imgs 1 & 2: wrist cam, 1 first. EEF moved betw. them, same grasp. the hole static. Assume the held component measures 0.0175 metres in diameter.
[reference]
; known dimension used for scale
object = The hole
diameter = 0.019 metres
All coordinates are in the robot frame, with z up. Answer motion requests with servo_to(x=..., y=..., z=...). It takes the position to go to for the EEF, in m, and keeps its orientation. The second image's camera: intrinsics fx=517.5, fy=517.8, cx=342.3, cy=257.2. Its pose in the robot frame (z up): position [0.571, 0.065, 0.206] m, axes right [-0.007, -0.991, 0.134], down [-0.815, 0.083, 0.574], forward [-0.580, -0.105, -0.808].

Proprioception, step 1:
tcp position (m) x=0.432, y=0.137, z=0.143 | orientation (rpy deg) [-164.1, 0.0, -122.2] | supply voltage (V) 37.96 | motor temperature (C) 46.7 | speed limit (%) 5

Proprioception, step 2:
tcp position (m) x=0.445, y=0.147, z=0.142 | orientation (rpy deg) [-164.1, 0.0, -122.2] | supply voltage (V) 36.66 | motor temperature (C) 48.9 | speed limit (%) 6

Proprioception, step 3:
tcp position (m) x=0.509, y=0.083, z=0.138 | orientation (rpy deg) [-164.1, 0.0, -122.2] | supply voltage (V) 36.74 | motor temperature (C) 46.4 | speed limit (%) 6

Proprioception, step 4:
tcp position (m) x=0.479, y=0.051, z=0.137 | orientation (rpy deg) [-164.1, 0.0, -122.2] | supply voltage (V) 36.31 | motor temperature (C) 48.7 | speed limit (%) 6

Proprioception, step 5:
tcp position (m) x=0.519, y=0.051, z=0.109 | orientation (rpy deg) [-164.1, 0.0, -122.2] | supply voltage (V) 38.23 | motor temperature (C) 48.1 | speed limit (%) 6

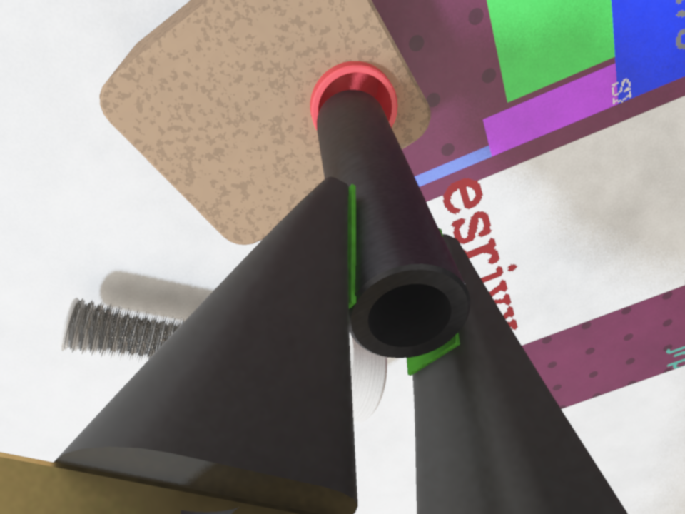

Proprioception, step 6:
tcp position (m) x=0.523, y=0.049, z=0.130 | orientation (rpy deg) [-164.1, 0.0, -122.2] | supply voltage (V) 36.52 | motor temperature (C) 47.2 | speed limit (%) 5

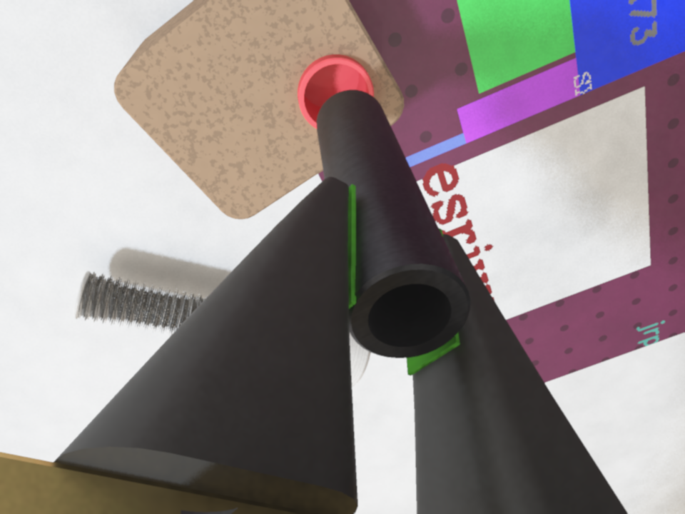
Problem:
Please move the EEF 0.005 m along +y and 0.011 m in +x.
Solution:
servo_to(x=0.534, y=0.054, z=0.130)

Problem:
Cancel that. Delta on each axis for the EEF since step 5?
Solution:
x=0.004, y=-0.002, z=0.021

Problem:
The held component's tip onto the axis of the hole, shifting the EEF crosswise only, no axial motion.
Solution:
servo_to(x=0.522, y=0.050, z=0.130)
